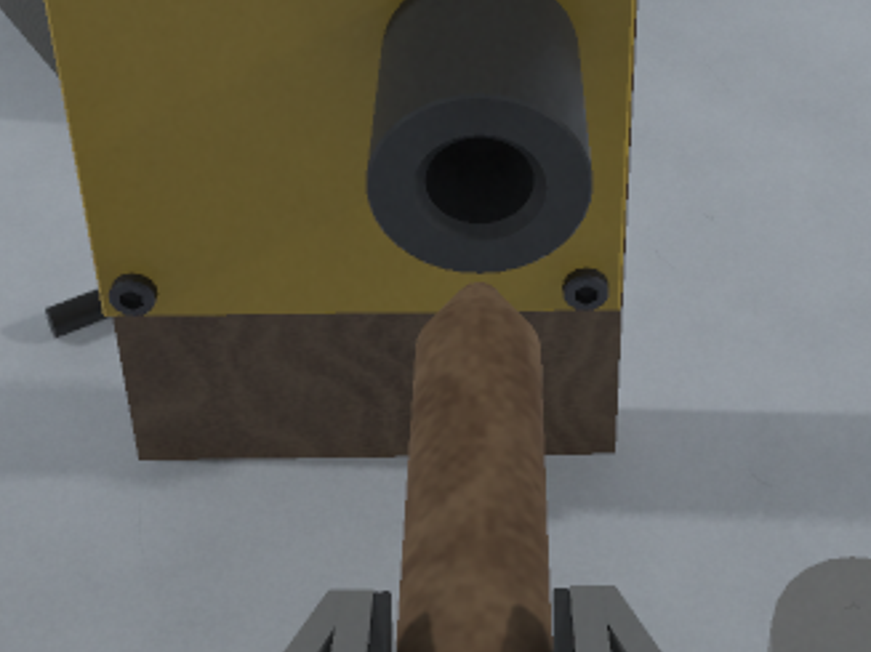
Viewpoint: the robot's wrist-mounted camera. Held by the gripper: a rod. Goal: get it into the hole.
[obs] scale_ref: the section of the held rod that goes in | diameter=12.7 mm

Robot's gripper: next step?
It's lined up and straight, so guide it straight in.
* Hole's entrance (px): [479, 189]
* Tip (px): [478, 297]
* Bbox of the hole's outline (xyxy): [425, 145, 534, 231]
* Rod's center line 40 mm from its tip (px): [474, 645]
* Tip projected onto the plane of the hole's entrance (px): [479, 188]
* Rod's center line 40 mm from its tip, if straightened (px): [476, 644]
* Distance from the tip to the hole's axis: 0.0 mm
